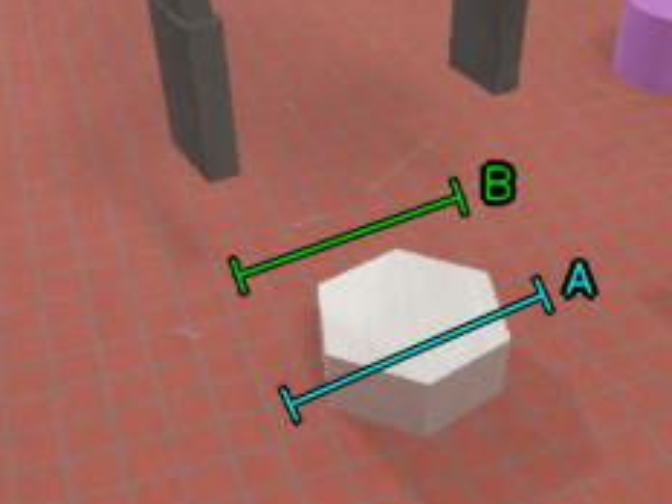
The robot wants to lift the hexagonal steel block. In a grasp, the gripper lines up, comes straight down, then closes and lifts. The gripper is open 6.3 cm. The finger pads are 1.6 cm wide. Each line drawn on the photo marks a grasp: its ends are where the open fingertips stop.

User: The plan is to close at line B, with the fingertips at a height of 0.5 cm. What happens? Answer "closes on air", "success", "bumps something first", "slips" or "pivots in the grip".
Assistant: closes on air
